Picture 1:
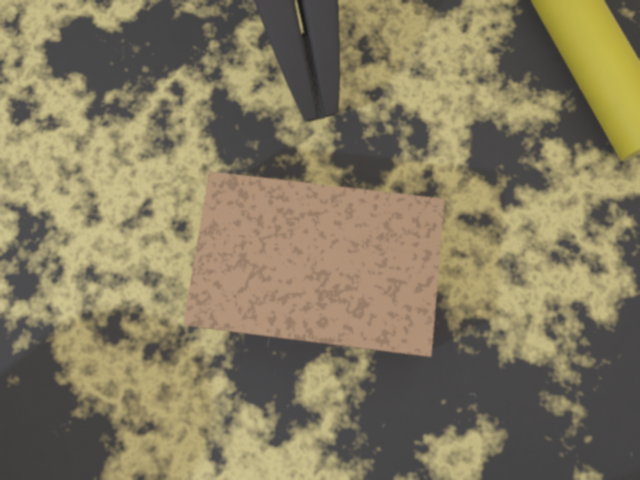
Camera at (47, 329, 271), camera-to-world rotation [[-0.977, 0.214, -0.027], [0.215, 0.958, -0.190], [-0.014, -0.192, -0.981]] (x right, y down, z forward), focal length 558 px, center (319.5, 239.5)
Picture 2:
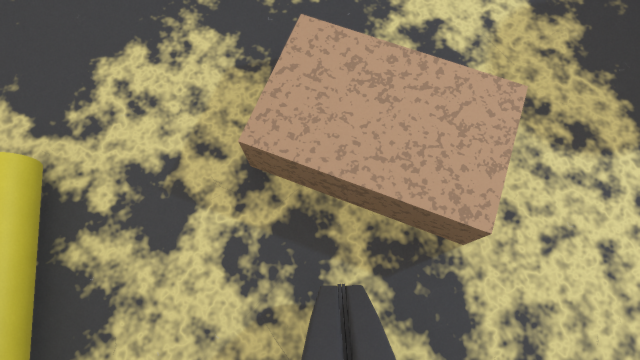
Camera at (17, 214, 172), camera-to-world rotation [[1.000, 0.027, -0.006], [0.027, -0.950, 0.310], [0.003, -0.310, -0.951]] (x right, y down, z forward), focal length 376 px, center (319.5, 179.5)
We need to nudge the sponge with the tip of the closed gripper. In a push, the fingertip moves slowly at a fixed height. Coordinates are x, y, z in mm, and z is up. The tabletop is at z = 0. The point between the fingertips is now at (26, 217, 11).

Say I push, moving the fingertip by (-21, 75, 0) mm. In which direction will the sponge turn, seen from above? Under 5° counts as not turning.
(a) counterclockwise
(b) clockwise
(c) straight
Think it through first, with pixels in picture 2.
The push goes from (340, 293) to (297, 126).
In picture 2, it goes mostly up.
The center of mass is at (381, 128).
The push's line passes left of the center of mass.
Pushing up, left of the center of mass, turns it clockwise.
Answer: b

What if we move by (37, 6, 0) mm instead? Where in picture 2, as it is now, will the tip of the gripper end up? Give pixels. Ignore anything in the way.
(430, 281)

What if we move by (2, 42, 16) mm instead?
(349, 185)
